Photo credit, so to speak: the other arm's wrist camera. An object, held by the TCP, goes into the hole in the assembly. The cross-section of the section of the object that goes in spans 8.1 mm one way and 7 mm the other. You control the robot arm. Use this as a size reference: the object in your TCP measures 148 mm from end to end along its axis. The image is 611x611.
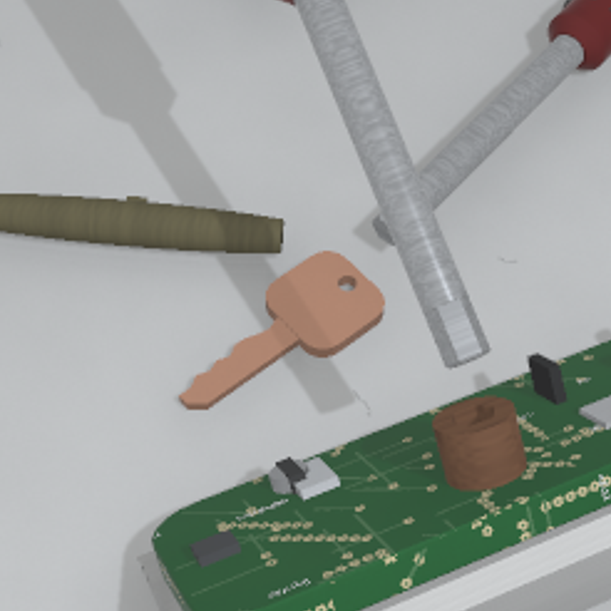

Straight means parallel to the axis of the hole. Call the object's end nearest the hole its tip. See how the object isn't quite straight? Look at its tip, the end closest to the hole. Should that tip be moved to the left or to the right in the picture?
Left

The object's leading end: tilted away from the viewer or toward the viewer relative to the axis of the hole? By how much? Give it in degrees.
25 degrees toward

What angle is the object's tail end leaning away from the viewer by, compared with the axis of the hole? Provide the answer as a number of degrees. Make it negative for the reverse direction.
25

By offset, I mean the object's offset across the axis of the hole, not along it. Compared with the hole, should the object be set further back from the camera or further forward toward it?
Further back

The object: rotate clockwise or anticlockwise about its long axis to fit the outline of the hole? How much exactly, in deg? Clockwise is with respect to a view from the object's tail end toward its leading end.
11 degrees anticlockwise

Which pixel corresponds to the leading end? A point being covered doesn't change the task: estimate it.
(469, 361)

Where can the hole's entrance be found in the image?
(473, 415)

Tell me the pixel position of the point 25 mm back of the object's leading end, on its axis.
(412, 224)

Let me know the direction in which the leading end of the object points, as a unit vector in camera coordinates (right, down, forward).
[0.37, 0.92, -0.11]

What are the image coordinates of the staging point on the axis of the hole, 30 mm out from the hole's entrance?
(433, 251)

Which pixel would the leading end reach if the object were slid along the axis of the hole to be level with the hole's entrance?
(482, 416)
